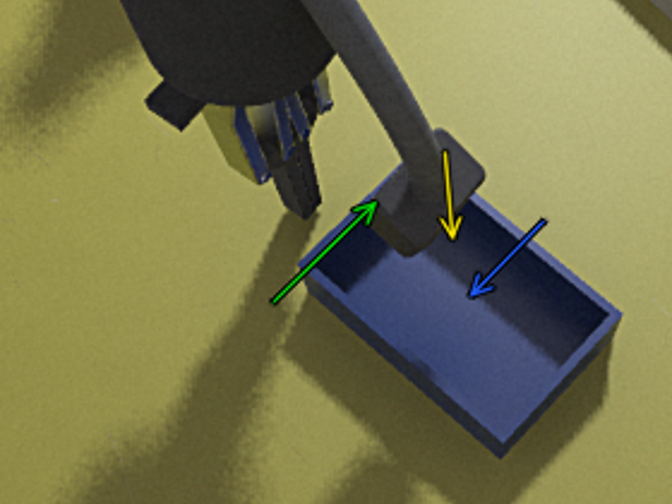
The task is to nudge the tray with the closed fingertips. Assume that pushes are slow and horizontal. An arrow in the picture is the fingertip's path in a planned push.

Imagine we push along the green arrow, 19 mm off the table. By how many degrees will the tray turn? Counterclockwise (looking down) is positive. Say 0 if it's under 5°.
-31
